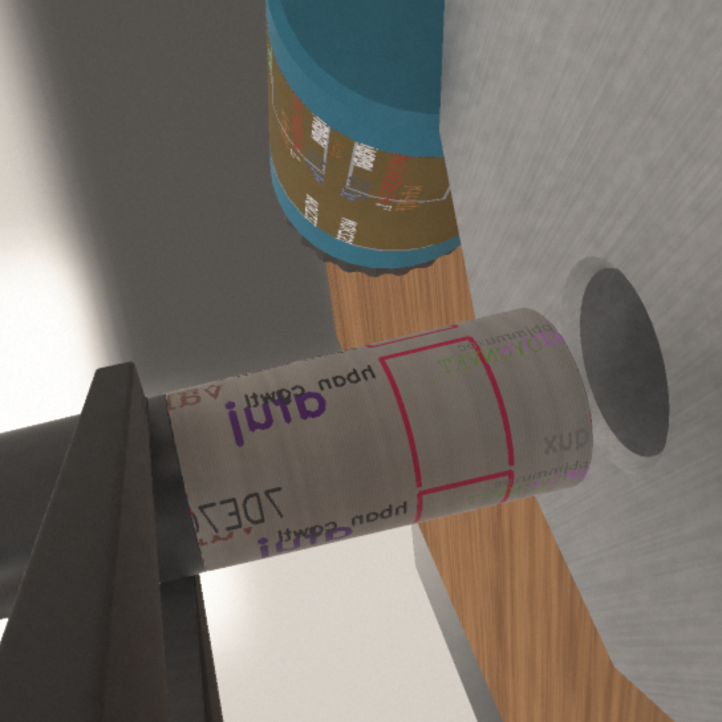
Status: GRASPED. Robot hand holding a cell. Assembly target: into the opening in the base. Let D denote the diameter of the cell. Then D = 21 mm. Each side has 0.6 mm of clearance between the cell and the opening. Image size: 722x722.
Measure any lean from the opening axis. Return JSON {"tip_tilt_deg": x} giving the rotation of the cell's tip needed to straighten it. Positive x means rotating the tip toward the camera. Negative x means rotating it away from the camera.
{"tip_tilt_deg": 4}

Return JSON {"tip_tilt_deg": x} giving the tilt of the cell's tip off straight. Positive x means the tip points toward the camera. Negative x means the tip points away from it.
{"tip_tilt_deg": -4}

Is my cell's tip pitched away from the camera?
Yes.

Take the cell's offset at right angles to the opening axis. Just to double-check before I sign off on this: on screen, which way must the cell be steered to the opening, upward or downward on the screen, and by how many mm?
Upward, 2 mm

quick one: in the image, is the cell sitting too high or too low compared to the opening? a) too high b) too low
b

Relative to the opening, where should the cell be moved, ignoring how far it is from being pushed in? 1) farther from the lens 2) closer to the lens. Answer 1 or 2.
1

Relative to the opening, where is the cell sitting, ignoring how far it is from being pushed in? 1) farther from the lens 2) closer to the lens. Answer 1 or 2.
2

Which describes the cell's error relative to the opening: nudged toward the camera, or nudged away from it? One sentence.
It's nudged toward the camera.

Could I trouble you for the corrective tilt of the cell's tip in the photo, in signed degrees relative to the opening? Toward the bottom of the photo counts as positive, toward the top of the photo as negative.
+2°

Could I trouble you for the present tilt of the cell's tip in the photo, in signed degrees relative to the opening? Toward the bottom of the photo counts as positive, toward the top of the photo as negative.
-2°

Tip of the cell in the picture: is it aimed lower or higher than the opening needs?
higher
